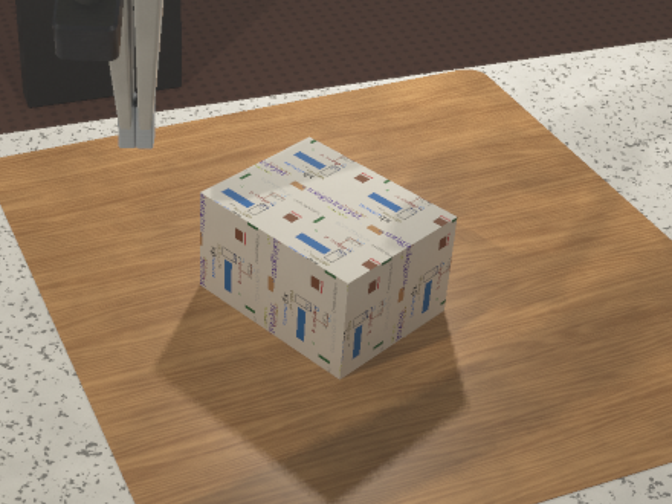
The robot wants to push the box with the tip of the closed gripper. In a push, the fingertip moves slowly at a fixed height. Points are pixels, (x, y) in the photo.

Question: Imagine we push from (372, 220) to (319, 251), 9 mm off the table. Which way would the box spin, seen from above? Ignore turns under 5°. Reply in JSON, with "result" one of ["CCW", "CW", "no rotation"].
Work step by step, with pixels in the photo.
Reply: In the photo, it goes mostly left.
The center of mass is at (323, 252). Projected to the push's height, it's at (321, 286).
The push's line passes above the center of mass.
Pushing left, above the center of mass, turns it counterclockwise.
Answer: {"result": "CCW"}
